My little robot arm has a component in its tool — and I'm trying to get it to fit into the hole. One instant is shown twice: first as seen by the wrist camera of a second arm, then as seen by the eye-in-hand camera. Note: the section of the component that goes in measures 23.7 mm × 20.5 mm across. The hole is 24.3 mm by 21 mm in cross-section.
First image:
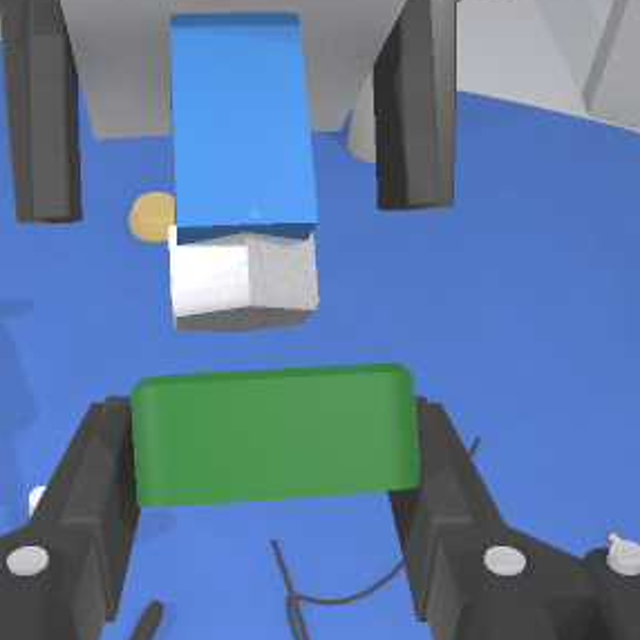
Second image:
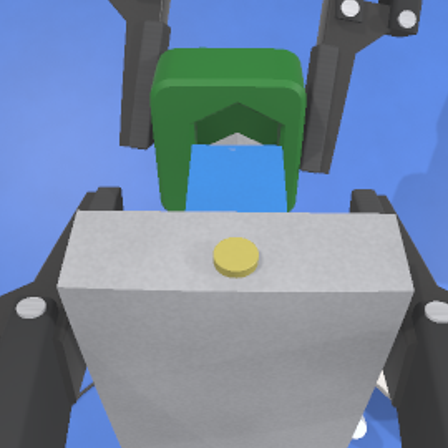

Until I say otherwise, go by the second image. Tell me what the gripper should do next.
It's lined up and straight, so slide it straight in.

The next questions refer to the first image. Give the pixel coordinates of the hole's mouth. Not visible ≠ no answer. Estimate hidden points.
x=247, y=382

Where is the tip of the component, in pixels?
x=243, y=320

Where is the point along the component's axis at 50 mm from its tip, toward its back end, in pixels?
x=225, y=24

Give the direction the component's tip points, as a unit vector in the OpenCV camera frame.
[0.07, 1.00, -0.05]

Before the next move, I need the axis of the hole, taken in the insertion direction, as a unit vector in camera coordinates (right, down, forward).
[0.07, 1.00, -0.05]

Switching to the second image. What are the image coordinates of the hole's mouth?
x=237, y=146

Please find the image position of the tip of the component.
x=236, y=170

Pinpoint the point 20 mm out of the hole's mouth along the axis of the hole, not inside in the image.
x=236, y=202

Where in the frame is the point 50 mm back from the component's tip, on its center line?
x=234, y=358

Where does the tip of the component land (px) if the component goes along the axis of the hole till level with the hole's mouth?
x=237, y=146

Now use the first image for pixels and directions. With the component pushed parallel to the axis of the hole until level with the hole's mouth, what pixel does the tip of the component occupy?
x=247, y=382
